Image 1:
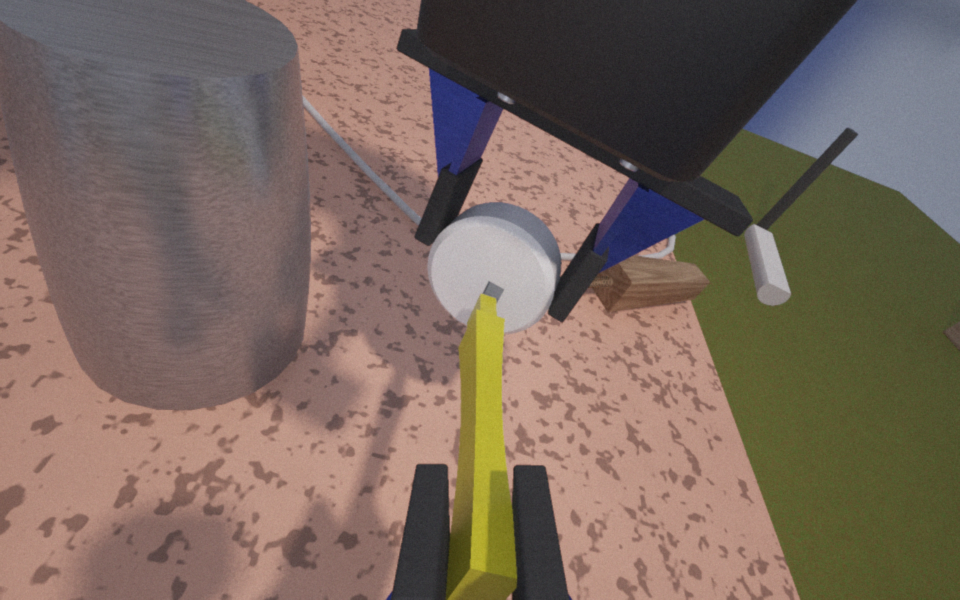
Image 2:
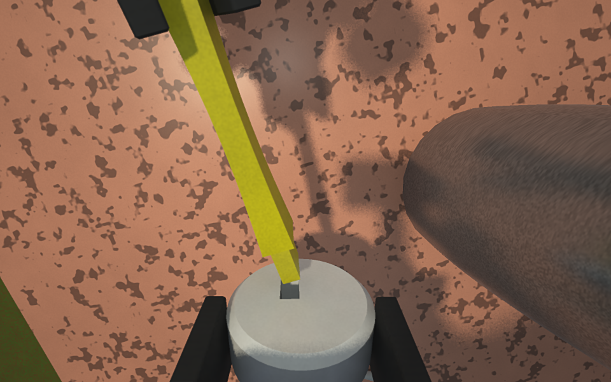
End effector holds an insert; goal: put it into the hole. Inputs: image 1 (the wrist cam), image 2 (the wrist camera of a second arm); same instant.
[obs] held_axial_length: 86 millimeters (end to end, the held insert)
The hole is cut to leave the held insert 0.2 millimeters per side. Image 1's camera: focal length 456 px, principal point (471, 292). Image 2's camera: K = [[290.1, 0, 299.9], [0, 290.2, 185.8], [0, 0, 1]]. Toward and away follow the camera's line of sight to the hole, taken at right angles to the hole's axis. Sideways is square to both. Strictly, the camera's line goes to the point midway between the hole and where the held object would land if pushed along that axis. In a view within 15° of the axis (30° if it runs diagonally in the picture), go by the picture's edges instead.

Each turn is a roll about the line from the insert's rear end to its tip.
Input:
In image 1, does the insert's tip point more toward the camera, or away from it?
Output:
Away

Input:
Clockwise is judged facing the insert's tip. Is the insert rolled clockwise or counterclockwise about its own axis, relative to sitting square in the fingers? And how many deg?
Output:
21.2 degrees counterclockwise

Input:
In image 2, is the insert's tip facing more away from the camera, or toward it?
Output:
Away

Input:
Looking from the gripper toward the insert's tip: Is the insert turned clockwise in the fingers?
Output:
Yes
